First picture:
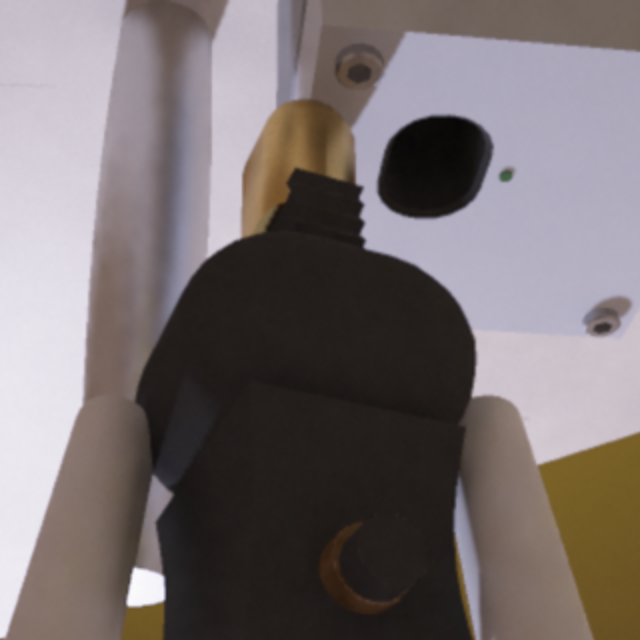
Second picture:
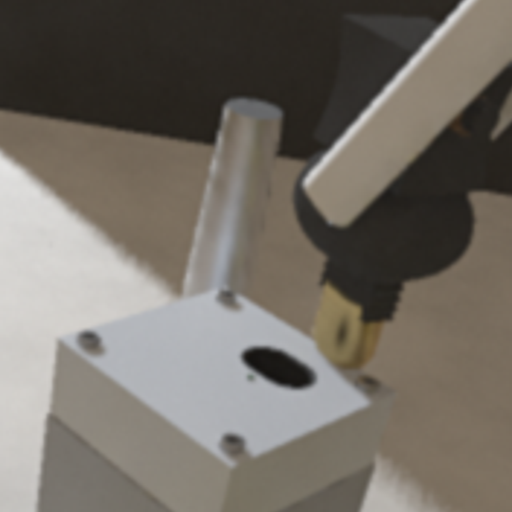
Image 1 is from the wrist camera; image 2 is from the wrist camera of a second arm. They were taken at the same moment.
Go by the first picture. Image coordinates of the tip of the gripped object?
x=298, y=140
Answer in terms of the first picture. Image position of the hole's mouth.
x=433, y=169
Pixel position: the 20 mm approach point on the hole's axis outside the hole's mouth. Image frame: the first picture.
x=442, y=282
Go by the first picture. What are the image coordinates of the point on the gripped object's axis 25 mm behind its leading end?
x=298, y=285
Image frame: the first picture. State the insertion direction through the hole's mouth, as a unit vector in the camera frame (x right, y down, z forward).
[0.00, -0.88, 0.47]
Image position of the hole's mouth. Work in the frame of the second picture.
x=278, y=367
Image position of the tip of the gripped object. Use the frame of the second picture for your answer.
x=340, y=354
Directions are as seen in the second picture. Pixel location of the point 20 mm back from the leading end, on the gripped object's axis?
x=359, y=286
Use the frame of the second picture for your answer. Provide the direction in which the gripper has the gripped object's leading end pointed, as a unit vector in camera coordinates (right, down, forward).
[-0.15, 0.81, 0.57]
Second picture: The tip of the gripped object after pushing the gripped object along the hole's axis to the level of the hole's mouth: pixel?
x=339, y=354
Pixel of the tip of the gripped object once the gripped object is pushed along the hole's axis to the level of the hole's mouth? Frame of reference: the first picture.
x=298, y=139
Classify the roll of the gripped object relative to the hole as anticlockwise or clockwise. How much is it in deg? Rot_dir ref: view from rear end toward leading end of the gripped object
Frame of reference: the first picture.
clockwise, 16 deg
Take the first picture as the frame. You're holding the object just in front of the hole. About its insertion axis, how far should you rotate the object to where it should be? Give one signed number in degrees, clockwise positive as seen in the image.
-16°
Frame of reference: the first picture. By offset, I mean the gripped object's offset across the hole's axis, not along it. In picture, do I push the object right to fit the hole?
Yes
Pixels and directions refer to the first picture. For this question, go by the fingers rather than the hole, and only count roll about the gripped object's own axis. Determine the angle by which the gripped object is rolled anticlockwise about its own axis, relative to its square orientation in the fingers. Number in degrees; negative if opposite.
-22
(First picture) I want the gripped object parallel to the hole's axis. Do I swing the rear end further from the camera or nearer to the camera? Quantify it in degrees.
0 deg
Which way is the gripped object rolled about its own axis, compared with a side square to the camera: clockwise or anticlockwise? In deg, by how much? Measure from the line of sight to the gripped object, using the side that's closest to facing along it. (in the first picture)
clockwise, 22 deg
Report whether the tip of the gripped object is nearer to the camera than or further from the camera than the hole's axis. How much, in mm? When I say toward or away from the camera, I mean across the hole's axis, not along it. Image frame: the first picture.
nearer, 8 mm
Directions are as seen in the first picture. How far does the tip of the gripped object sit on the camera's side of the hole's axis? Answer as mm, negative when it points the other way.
8
